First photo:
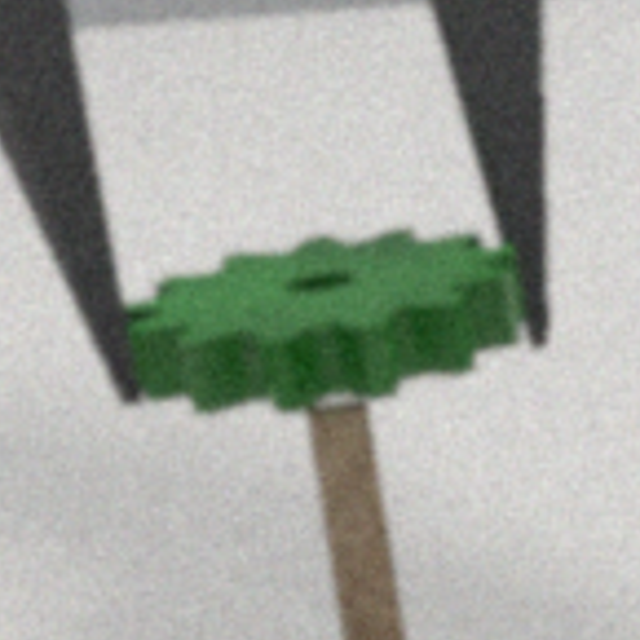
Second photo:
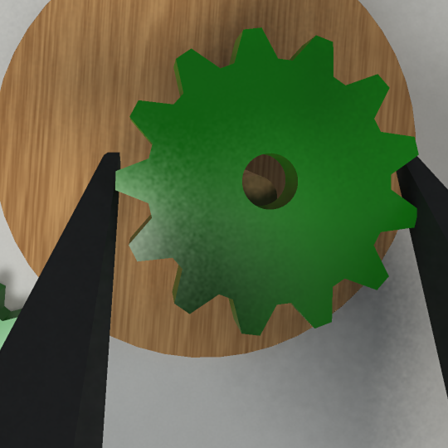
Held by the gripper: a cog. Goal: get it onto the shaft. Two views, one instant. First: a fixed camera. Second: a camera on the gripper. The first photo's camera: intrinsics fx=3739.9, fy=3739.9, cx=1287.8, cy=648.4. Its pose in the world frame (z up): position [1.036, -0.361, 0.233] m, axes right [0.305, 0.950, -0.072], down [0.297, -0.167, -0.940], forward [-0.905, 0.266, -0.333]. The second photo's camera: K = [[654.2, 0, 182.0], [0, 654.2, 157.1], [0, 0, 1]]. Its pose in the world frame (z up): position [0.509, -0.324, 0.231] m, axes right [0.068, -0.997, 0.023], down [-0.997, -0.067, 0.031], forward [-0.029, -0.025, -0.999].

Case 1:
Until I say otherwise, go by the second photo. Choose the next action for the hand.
Tilt the cog's back end 2.2° down in the image, pivoting on its leading end. Move the cog 4.3 mm down in the image. Then push it straight on.
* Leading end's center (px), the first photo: [333, 353]
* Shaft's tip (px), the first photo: [337, 408]
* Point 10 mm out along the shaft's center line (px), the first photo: [326, 341]
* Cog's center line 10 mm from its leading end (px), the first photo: [321, 286]
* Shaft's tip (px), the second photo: [255, 197]
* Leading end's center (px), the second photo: [260, 179]
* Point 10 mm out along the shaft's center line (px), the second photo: [262, 202]
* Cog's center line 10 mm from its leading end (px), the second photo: [269, 181]
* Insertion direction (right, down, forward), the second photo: [-0.02, -0.03, 1.00]
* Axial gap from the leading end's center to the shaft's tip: 9.1 mm
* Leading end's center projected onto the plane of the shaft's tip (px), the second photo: [253, 177]
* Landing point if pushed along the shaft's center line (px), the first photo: [343, 415]
